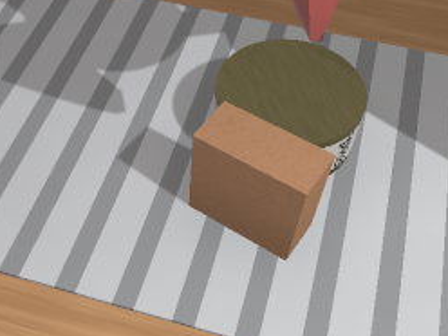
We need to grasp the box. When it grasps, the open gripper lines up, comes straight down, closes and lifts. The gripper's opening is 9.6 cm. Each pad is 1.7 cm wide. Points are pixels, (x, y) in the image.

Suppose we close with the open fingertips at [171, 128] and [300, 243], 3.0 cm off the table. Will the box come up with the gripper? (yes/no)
yes
